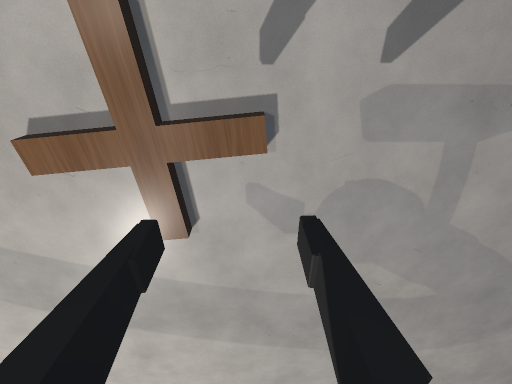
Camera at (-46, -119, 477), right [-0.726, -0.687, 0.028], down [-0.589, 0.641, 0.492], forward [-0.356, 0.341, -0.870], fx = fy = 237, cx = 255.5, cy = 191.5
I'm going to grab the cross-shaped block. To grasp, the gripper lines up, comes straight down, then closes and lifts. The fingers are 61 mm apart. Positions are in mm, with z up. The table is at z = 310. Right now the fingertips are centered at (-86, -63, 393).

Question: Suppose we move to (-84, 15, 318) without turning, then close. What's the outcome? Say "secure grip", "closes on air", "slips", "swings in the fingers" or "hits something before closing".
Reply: secure grip

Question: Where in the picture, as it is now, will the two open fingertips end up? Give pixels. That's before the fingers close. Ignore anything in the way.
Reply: (136, 228) and (209, 226)
